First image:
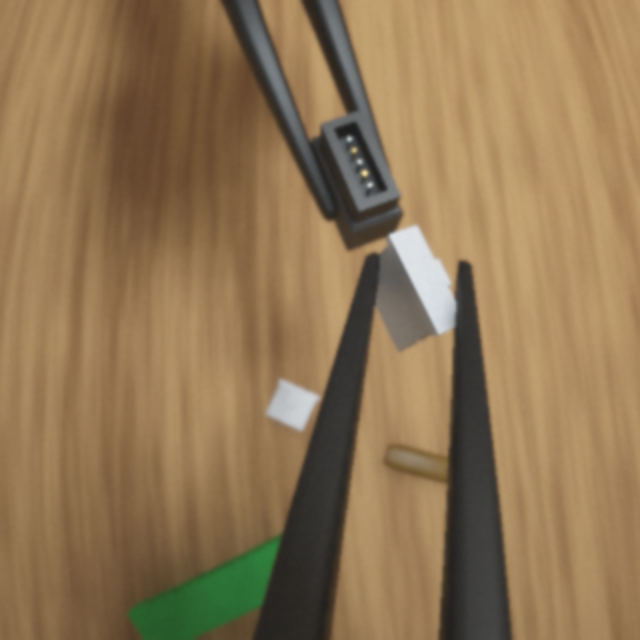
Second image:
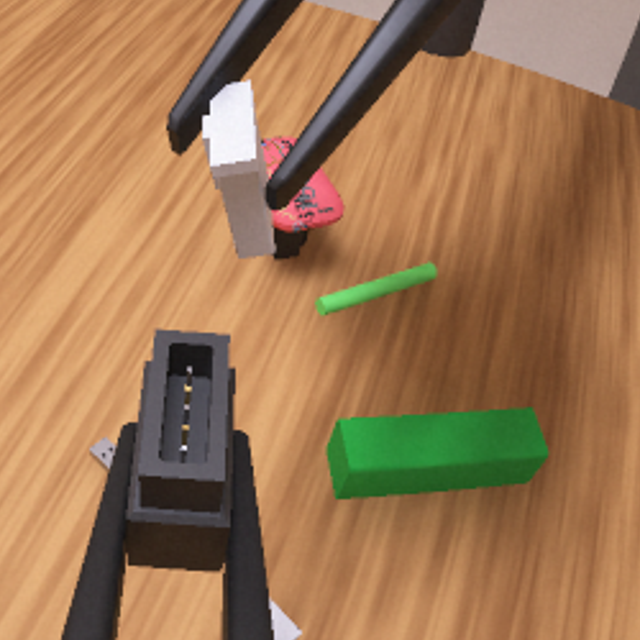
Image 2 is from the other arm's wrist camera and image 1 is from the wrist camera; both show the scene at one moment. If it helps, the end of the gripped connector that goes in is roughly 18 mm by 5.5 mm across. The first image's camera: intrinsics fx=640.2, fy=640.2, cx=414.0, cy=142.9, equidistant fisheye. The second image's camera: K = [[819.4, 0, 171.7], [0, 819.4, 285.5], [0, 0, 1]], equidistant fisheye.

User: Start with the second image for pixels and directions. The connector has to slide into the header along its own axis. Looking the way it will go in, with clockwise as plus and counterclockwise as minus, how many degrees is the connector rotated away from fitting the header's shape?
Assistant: -2°
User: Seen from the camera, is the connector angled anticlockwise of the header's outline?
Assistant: Yes
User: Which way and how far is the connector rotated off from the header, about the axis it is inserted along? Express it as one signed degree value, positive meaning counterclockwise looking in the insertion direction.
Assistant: +2°
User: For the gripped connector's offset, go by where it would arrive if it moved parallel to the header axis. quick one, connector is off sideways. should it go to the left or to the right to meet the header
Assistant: to the left
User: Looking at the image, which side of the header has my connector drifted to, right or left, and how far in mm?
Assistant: Right, 6 mm
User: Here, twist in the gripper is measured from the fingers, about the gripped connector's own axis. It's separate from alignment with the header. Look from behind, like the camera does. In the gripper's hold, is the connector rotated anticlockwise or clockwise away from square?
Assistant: It's rotated anticlockwise by 34 degrees.
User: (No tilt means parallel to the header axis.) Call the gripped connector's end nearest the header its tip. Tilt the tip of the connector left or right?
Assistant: Left
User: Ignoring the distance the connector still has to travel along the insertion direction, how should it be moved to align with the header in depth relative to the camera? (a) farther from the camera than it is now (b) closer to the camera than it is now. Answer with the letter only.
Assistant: b
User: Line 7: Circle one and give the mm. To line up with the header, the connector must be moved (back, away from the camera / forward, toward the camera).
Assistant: Forward, toward the camera, 33 mm
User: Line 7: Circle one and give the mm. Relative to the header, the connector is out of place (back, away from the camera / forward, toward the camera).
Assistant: Back, away from the camera, 33 mm
